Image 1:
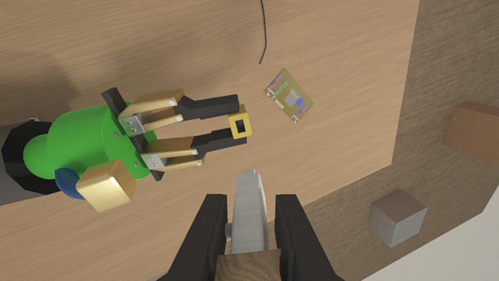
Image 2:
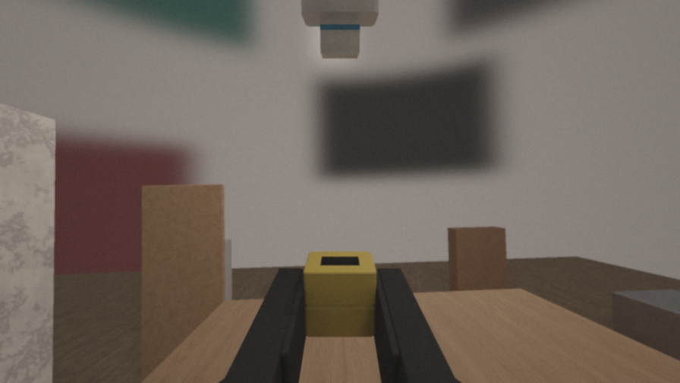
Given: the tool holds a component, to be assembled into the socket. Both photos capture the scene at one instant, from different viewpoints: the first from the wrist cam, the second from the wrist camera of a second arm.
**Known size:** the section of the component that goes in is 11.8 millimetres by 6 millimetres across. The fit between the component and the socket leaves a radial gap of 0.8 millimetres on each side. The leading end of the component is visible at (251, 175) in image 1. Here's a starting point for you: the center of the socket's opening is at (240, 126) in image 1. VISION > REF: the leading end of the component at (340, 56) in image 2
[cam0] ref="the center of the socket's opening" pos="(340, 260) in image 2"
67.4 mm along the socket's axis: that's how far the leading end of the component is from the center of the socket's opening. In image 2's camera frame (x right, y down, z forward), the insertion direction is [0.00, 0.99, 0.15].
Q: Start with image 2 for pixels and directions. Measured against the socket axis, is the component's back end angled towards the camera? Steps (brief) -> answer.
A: Tip at (340, 56)
10 mm back along its center line: (340, 20)
If it were straight, that would be at (340, 21)
The difference has a component of 2.2 px towards the camera
At about 1.6 px/mm, that's 2.2 / 1.6 = 1.4 mm
Its back end leans asin(1.4 / 10) = 8° that way, so its tip points away from the camera
Answer: yes

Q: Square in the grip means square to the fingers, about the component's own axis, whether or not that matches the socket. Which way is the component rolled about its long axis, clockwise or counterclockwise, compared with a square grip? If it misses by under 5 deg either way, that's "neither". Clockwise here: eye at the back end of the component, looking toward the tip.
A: counterclockwise

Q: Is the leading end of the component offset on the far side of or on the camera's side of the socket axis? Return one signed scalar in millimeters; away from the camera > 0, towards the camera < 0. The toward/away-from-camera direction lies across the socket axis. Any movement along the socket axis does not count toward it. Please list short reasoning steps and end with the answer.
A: Image 2: tip at (340, 56), socket at (340, 260)
Image 1: tip at (251, 175), socket at (240, 126)
Let g be the gap along the axis, d the offset away from image 2's camera, and s the offset to the right in image 2
s ≈ 0.0 mm
In image 2 it looks 61.8 mm out along the axis: 0.92 g + 0.4 d = 61.8
In image 1 it looks 0.0 mm across the axis (right is positive): 1.0 d + 0.04 s = 0.0
Solving: g = 67.2 mm, d = 0.0 mm
Answer: 0.0

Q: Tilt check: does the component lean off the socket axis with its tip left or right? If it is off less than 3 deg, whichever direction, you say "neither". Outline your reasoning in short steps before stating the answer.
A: Tip at (340, 56)
10 mm back along its center line: (340, 20)
If it were straight, that would be at (340, 21)
The difference has a component of 0.0 px right
At about 3.28 px/mm, that's 0.0 / 3.28 = 0.0 mm
Its back end leans asin(0.0 / 10) = 0° that way
Answer: neither
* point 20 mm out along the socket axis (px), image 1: (242, 137)
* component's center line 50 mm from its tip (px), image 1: (251, 263)
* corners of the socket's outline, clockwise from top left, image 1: (234, 120), (243, 118), (246, 131), (238, 133)
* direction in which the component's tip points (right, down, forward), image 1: [0.00, -0.54, 0.84]
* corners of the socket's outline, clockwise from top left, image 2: (321, 256), (358, 256), (359, 265), (320, 265)
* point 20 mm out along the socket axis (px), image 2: (340, 205)
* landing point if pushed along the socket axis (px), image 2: (340, 260)
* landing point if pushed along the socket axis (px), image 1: (240, 126)

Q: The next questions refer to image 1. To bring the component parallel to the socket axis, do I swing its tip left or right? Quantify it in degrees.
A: left, 8 deg

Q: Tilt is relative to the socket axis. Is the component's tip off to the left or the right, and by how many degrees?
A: The right, 8°
